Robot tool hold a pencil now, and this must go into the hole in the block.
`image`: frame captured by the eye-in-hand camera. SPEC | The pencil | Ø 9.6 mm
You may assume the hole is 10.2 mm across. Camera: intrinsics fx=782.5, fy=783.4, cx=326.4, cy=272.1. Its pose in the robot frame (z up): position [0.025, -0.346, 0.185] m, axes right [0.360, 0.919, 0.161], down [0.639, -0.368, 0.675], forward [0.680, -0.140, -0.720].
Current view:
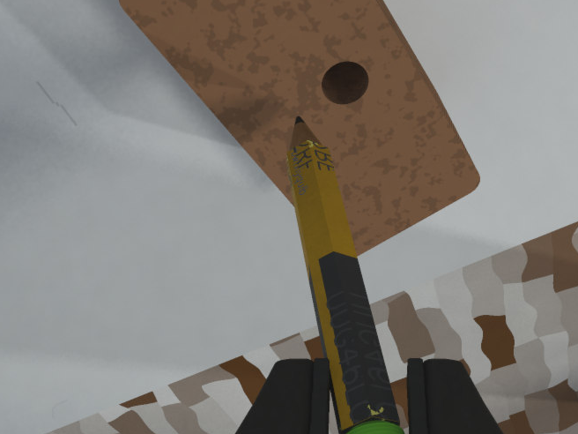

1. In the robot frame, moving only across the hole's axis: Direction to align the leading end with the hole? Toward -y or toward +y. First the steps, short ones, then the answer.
Move to the right ≈ 11.5 mm, along [0.12, 0.99, 0.00]
Move further from the camera ≈ -0.8 mm, along [0.99, -0.12, 0.00]
y: 11.5 × 0.99 + -0.8 × -0.12 = 11.5 mm
=> +y
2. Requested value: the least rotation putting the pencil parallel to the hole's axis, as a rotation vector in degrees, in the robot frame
[-1, -3, 0]
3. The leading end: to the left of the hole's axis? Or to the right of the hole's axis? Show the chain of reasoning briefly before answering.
Leading end at (298,118), hole at (345,83)
Gap along the axis ≈ 6.1 mm
Pushed straight in, it lands at (294,102)
Its miss has a component of 54.1 px to the left
Scale that way ≈ 4.71 px/mm
Offset = 54.1 / 4.71 = 11.5 mm
=> Left
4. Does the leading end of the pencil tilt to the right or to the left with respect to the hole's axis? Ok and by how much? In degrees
Right, 1°
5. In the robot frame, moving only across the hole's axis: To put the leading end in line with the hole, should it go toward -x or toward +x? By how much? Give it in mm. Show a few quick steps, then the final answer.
Move to the right ≈ 11.5 mm, along [0.12, 0.99, 0.00]
Move further from the camera ≈ -0.8 mm, along [0.99, -0.12, 0.00]
x: 11.5 × 0.12 + -0.8 × 0.99 = 0.6 mm
=> +x, 0.6 mm
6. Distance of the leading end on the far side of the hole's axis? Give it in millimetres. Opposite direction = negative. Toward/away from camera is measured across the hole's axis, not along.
0.8
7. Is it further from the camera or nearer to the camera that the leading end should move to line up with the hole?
Nearer
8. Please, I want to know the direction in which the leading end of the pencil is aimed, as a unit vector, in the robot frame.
[-0.06, 0.03, -1.00]
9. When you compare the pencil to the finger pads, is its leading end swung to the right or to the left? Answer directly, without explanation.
Left
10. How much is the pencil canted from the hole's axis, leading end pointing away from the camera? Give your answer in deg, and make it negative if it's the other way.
-3
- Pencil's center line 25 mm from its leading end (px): (316,196)
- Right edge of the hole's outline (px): (368,76)
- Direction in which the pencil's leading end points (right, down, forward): [-0.16, -0.72, 0.68]
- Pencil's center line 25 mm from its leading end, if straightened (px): (316,190)
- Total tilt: 4°
